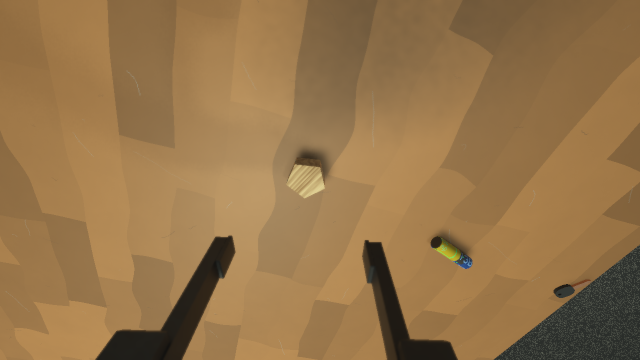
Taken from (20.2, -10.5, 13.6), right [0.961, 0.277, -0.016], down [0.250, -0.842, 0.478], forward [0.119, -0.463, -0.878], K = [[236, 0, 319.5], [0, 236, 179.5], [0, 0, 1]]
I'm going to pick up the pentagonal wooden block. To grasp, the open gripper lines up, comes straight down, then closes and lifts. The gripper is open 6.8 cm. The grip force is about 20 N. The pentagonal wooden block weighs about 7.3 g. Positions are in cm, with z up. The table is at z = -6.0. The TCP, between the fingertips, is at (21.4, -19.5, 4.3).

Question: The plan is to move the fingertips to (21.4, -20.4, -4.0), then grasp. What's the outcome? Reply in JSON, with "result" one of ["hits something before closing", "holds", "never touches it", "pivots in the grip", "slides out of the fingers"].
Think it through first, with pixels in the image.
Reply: Open fingertips: (265, 181) and (345, 183)
Their height above the table: 2.0 cm
Way in: clear.
Between the pads: nothing. They close 0.4 cm short of it.
Answer: {"result": "never touches it"}
